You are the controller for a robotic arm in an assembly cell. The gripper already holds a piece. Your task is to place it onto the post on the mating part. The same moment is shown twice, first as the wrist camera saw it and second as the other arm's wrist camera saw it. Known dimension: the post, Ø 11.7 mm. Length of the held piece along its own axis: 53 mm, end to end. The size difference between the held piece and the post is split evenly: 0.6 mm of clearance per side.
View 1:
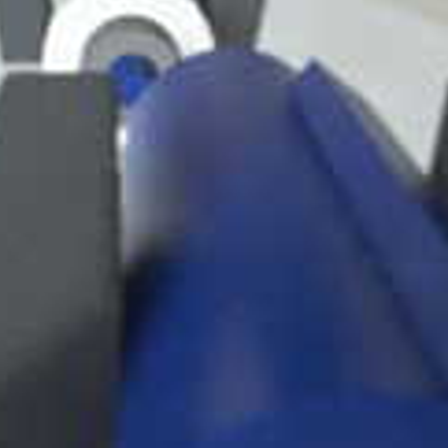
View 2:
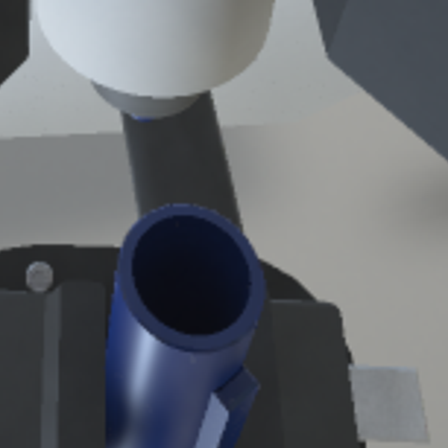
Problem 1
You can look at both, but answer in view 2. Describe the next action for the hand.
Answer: Tilt the piece's tail end 2 degrees right, pivoting on its leading end. Move the piece 7 mm left. Then slide it straight on.

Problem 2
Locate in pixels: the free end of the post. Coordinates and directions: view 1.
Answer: [134, 91]

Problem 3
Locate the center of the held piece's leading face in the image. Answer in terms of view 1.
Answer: [227, 148]

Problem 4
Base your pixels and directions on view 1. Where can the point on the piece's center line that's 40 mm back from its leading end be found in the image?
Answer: [298, 408]

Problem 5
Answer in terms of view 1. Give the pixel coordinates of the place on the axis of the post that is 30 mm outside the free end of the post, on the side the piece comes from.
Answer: [147, 176]

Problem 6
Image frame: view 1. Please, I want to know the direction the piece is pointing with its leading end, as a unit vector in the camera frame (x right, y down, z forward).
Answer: [-0.01, -0.39, 0.92]

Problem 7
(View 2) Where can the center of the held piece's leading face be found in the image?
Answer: [190, 272]

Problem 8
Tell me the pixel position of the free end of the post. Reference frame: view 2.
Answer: [143, 104]

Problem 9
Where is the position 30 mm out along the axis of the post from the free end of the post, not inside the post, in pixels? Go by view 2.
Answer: [130, 270]

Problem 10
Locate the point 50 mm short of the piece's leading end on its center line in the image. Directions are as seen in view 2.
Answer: [151, 440]

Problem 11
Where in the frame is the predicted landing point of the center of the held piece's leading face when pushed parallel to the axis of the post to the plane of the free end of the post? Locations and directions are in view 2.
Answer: [214, 118]

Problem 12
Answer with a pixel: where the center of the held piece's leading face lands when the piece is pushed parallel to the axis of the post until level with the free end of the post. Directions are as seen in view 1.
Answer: [197, 77]
